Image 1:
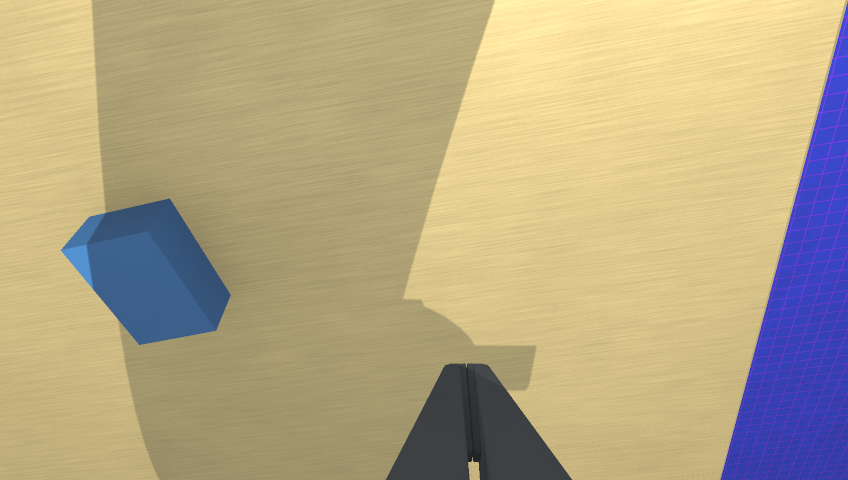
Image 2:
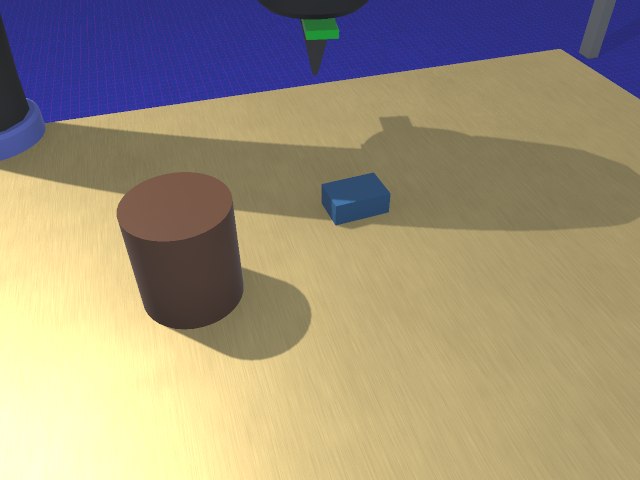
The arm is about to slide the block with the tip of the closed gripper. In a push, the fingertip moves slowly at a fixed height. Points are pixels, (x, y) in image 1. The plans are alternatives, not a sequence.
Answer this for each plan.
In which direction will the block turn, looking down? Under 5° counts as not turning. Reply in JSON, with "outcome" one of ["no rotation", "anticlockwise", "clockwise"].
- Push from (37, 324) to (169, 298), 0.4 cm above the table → {"outcome": "anticlockwise"}
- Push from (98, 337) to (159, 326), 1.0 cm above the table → {"outcome": "anticlockwise"}
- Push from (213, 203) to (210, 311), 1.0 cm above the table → {"outcome": "clockwise"}
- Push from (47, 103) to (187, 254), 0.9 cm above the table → {"outcome": "clockwise"}
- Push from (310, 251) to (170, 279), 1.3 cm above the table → {"outcome": "no rotation"}
